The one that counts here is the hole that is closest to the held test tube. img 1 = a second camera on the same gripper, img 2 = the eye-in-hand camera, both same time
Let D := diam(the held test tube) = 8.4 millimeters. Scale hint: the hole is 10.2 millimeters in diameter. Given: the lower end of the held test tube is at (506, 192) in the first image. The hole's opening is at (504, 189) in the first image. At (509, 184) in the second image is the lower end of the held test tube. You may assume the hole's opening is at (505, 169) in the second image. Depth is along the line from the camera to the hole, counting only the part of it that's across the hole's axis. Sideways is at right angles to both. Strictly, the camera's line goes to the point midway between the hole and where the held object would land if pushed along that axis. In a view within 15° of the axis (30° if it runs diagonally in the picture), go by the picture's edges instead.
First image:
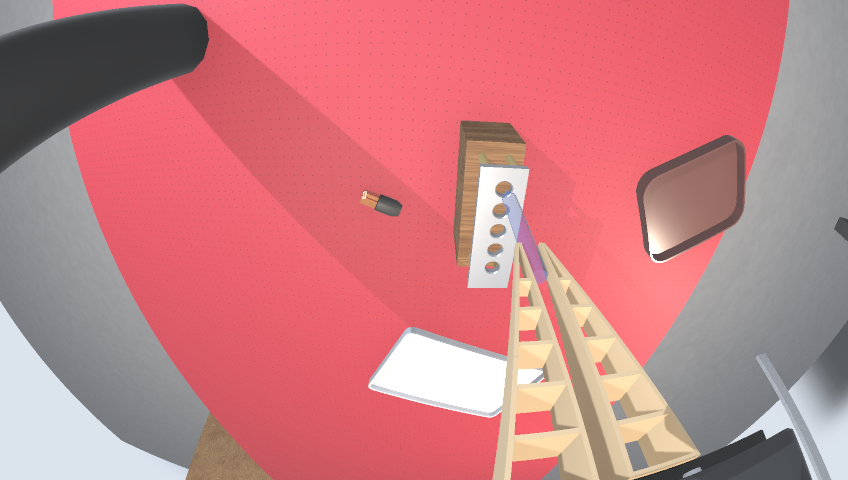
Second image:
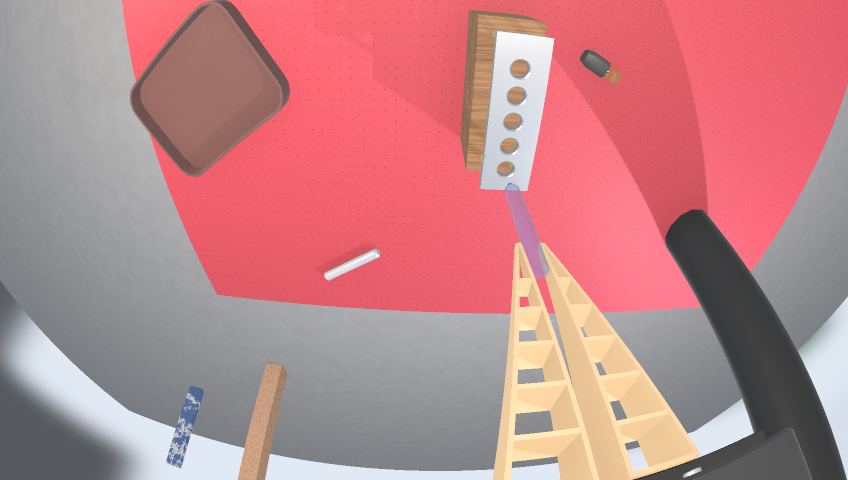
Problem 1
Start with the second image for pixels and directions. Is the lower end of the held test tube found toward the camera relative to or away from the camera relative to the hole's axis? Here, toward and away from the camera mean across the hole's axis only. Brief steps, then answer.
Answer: The second image: tip at (509, 184), hole at (505, 169)
The first image: tip at (506, 192), hole at (504, 189)
Let g be the gap along the axis, d the offset away from the second image's camera, and s the offset to the right in the second image
s ≈ -0.7 mm
In the second image it looks 8.5 mm out along the axis: 0.52 g + 0.85 d = 8.5
In the first image it looks 2.2 mm out along the axis: 0.47 g - 0.88 d - 0.04 s = 2.2
Solving: g = 10.9 mm, d = 3.3 mm
Answer: Away
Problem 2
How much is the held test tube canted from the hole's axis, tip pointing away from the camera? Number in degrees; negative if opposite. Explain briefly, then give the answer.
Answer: Tip at (509, 184)
50 mm back along its center line: (528, 237)
If it were straight, that would be at (528, 241)
The difference has a component of 3.6 px toward the camera
At about 1.57 px/mm, that's 3.6 / 1.57 = 2.3 mm
Its back end leans asin(2.3 / 50) = 3° that way, so its tip points away from the camera
Answer: +3
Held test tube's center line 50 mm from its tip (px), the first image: (526, 244)
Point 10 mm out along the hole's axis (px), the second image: (508, 178)
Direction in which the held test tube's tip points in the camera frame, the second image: [0.01, -0.62, 0.78]
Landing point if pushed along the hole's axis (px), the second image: (506, 174)
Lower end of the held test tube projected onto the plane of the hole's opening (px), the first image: (503, 184)
